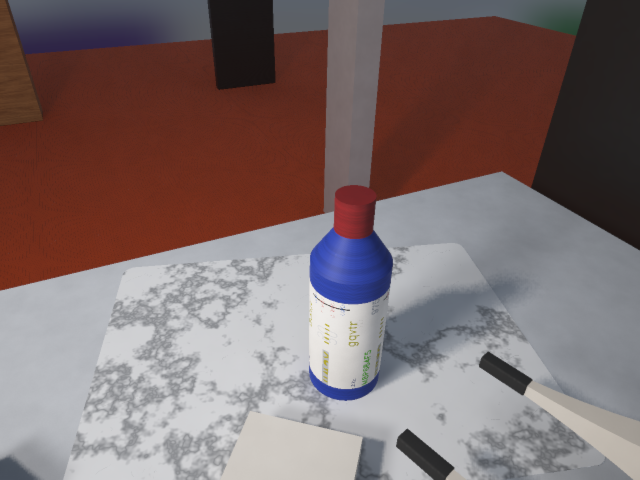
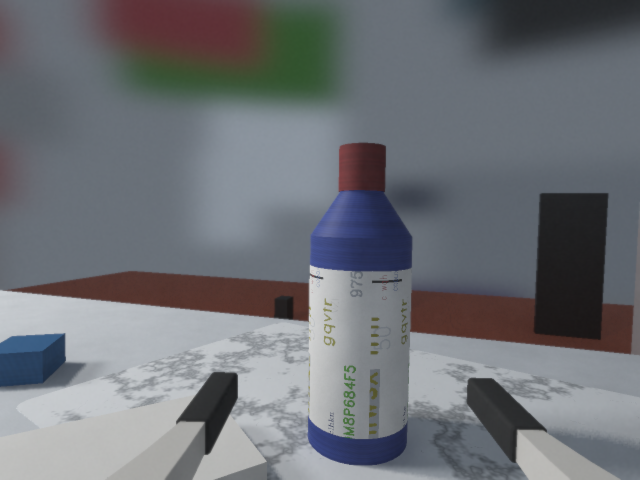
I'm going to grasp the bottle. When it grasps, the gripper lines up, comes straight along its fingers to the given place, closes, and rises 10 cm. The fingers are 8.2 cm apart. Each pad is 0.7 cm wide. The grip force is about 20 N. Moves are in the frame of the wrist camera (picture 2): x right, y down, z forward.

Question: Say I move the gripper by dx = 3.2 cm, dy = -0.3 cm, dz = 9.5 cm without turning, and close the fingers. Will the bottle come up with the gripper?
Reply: No

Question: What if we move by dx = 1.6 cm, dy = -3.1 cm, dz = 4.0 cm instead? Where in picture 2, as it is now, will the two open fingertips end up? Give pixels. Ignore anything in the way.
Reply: (290, 286) and (468, 290)

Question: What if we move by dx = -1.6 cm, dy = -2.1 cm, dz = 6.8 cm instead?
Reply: (235, 300) and (389, 303)

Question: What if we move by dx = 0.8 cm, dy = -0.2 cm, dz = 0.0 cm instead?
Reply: (259, 381) and (488, 386)

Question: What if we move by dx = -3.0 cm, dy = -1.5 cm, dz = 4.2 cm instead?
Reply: (193, 321) and (368, 324)
